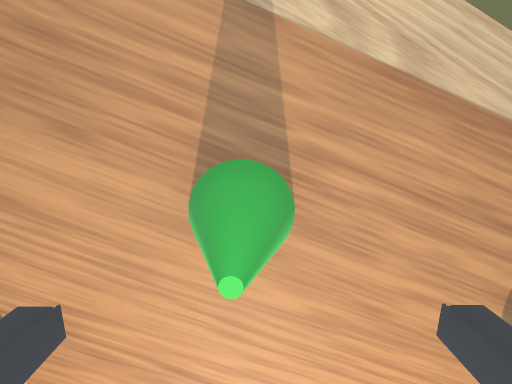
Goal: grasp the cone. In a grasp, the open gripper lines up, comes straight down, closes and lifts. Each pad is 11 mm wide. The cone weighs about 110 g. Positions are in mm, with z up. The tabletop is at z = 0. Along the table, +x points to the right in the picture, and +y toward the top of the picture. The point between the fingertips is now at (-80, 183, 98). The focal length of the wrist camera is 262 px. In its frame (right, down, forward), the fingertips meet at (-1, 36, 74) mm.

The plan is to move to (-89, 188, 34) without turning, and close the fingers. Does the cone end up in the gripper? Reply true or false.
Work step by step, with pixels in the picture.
Open fingertips: (133, 224) and (338, 224)
Their height above the table: 34 mm
Way in: clear.
The fingers overlap it by 51 mm from their tips.
Width at the pads: 44 mm
Once gripped, the pads press on it about 20° from head-on.
Weight: about 110 g
Center of mass: (239, 225), 4 mm horizontally from the middle of where it's gripped
The pads can hold that.
Answer: true
